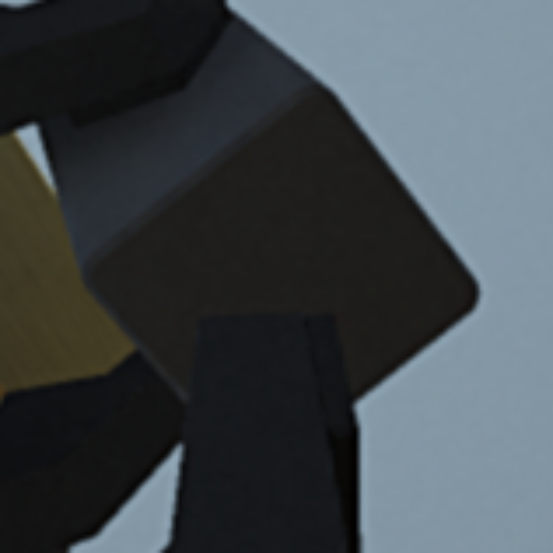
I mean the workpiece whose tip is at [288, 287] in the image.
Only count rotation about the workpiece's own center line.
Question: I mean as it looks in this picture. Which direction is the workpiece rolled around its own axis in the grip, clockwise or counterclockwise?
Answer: Counterclockwise
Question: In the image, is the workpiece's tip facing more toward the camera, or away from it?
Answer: Toward
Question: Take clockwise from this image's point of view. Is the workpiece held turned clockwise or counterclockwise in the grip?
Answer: Counterclockwise
